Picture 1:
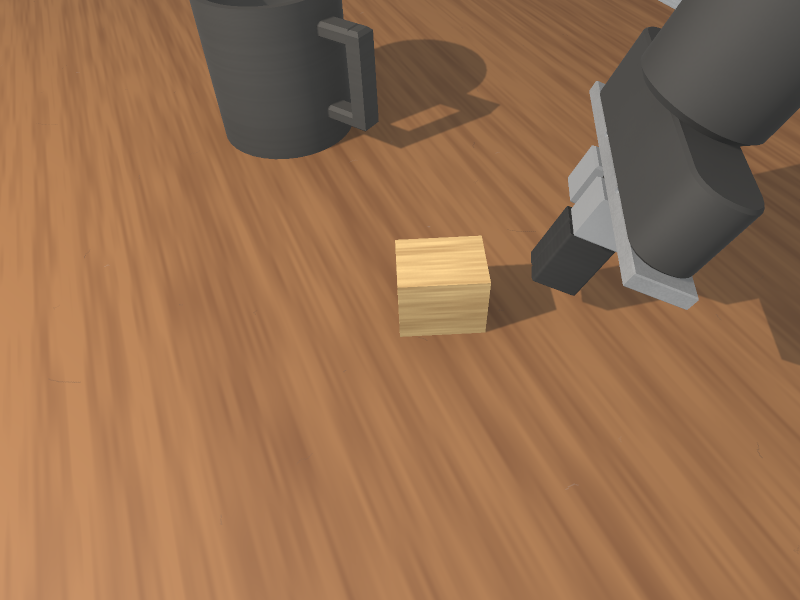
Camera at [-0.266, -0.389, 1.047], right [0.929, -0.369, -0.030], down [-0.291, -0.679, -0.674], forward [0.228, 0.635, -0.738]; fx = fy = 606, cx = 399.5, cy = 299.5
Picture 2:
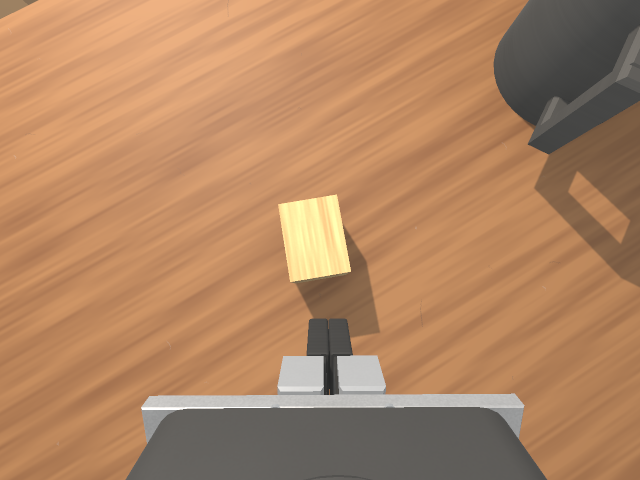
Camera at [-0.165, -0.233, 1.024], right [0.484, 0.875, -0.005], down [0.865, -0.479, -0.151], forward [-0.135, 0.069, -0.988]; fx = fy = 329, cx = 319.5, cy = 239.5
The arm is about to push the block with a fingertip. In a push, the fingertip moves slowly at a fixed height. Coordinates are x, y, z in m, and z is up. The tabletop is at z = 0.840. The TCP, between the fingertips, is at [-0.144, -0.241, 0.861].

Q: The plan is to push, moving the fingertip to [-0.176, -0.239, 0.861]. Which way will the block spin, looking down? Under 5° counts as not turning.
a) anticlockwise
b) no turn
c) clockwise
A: c

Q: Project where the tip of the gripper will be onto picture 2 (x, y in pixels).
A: [300, 275]

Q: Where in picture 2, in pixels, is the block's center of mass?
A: [314, 242]
